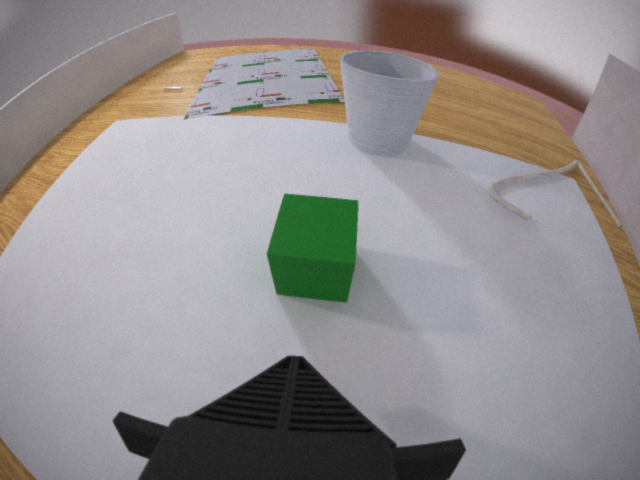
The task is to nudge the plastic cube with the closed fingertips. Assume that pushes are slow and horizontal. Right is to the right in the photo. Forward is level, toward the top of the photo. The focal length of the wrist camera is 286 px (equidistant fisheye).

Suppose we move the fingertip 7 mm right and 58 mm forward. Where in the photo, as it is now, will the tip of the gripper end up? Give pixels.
[313, 257]

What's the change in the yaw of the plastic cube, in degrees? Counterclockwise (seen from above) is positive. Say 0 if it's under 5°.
0

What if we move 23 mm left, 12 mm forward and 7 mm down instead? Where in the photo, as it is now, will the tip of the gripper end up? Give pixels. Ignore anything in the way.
[250, 341]

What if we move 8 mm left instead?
[277, 363]

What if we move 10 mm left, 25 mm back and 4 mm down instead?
[272, 417]

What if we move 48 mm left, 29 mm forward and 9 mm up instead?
[199, 293]

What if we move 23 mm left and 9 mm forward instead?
[247, 342]

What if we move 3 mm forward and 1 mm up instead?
[295, 357]

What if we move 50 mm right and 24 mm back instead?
[411, 410]

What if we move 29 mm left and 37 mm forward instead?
[242, 289]
